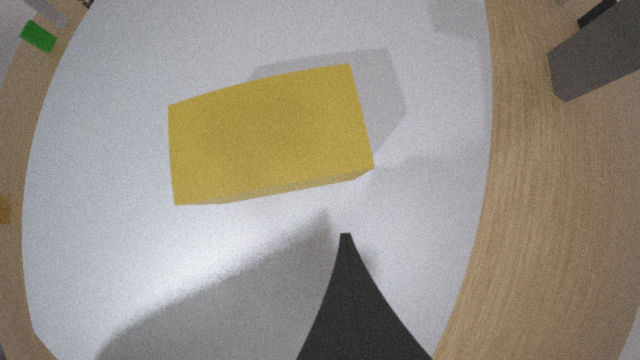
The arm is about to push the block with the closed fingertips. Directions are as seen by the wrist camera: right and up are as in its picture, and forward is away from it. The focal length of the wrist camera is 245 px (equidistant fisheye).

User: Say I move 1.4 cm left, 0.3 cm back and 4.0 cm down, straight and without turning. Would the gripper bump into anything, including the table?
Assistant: No.
